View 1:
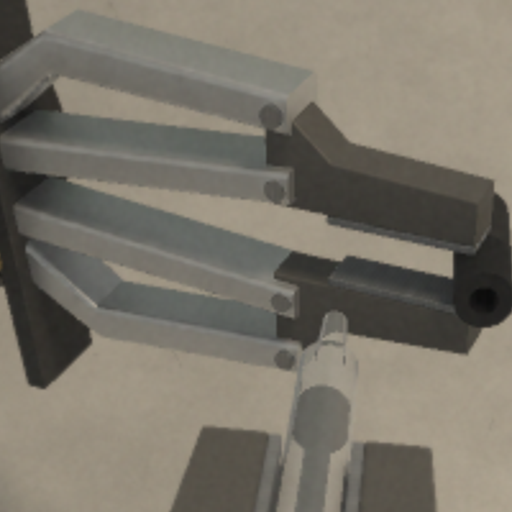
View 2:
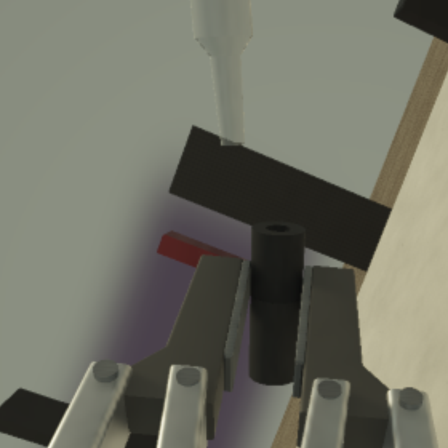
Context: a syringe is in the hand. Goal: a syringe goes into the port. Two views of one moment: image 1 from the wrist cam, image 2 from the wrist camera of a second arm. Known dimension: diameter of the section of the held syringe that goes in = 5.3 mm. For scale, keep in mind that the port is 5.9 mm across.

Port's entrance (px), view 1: (484, 300)
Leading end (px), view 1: (335, 322)
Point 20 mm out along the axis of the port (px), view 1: (486, 355)
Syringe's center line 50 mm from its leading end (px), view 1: (315, 468)
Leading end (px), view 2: (233, 144)
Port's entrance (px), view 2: (278, 228)
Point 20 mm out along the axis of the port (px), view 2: (281, 137)
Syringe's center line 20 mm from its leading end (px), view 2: (222, 21)
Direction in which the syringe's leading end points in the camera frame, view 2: [0.04, 0.92, 0.39]
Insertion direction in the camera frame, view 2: [-0.06, 0.91, 0.40]
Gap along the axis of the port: 22.0 mm
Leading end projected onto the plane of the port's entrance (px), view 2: (232, 262)
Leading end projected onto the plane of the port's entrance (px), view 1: (343, 263)
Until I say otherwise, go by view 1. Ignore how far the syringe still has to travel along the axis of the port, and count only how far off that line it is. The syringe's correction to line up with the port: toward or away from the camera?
Away
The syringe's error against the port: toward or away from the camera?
Toward
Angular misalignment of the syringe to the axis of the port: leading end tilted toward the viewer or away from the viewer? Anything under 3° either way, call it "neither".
Away
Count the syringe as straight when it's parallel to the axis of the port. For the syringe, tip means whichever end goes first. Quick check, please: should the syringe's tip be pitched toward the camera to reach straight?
Yes
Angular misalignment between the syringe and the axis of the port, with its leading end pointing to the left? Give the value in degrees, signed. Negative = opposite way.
0.8
